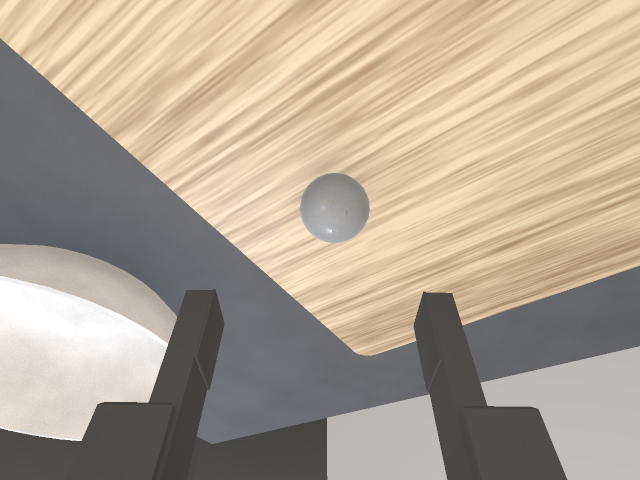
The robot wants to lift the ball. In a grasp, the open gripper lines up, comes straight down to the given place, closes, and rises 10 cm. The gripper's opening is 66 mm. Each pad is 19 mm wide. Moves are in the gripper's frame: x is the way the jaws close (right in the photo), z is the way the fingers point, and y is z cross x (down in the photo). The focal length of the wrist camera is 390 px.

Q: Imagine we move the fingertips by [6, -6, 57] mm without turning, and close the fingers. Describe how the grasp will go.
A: It's held firmly, and lifts cleanly.

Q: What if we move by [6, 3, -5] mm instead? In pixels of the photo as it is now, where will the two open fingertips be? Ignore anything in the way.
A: [237, 323] and [437, 326]

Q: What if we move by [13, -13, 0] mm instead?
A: [253, 280] and [465, 283]

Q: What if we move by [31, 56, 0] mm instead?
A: [313, 388] and [465, 390]
